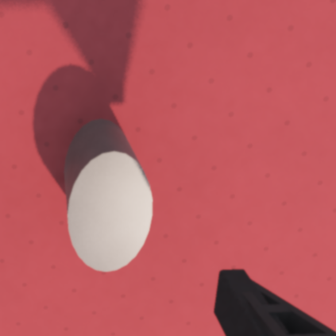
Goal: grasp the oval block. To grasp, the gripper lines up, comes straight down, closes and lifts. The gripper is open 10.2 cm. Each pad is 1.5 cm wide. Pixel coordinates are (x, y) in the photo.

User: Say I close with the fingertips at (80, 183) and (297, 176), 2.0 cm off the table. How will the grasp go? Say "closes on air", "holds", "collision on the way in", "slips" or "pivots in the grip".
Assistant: collision on the way in
